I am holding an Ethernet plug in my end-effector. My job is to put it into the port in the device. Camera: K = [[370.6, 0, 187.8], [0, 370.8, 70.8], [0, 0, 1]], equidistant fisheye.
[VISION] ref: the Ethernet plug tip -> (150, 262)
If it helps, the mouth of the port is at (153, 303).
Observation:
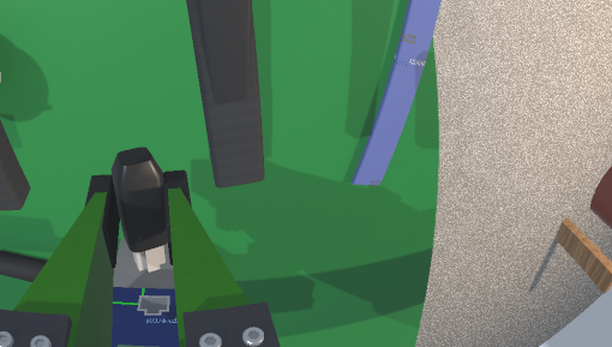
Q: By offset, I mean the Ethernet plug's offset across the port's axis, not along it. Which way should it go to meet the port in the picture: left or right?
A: Left
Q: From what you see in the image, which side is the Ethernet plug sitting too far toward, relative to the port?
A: The right
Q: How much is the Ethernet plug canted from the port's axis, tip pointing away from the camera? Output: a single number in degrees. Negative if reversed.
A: 1
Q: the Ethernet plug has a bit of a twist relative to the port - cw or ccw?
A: ccw
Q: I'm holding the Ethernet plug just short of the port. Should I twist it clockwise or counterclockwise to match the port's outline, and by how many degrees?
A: Clockwise, 25 degrees.
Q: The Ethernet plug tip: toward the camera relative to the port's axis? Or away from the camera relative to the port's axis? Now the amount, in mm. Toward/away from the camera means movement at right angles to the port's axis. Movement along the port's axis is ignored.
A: Away, 4.1 mm
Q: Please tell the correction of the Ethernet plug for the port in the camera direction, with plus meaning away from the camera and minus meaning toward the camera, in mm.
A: -4.1 mm
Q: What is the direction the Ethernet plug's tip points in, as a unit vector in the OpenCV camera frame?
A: [0.04, 0.94, 0.34]
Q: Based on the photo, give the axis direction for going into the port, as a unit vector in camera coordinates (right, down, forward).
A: [0.04, 0.95, 0.32]
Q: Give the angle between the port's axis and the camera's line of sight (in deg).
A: 36°
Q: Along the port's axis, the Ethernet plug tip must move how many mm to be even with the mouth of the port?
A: 24.8 mm
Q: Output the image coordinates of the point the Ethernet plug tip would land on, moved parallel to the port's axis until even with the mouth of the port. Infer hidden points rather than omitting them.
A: (155, 296)
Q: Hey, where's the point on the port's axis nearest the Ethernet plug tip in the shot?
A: (147, 269)
